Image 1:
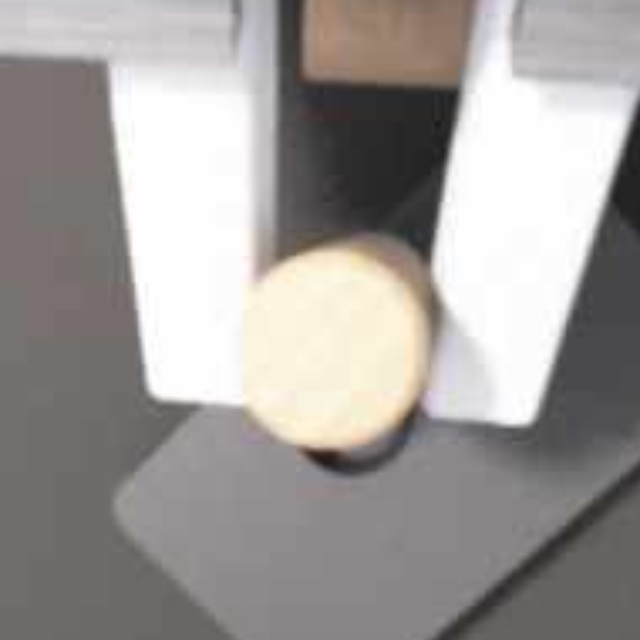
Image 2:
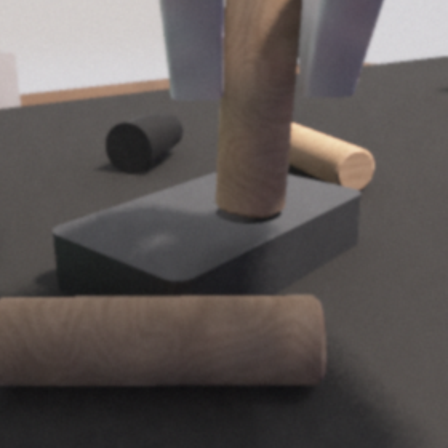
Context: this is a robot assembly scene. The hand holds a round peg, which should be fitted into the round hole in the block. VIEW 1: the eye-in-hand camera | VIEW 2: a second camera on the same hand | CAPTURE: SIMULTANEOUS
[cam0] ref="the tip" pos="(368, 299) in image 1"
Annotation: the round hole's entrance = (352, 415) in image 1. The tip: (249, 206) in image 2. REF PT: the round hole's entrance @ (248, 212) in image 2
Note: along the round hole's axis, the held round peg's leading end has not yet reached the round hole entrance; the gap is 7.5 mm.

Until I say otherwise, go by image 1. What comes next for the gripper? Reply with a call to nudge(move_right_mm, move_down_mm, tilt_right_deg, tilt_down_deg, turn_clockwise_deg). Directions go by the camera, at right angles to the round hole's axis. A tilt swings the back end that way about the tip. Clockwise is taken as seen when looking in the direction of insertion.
nudge(-1.5, 16.6, 3, 1, 0)
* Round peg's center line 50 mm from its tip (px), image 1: (339, 338)
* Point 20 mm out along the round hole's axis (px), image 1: (351, 442)
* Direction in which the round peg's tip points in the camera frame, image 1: [0.17, -0.30, 0.94]
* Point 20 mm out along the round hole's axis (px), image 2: (248, 139)
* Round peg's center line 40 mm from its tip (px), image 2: (261, 34)
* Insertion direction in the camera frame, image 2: [0.03, 0.95, 0.31]
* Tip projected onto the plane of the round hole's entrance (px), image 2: (249, 235)
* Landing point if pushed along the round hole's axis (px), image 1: (368, 294)
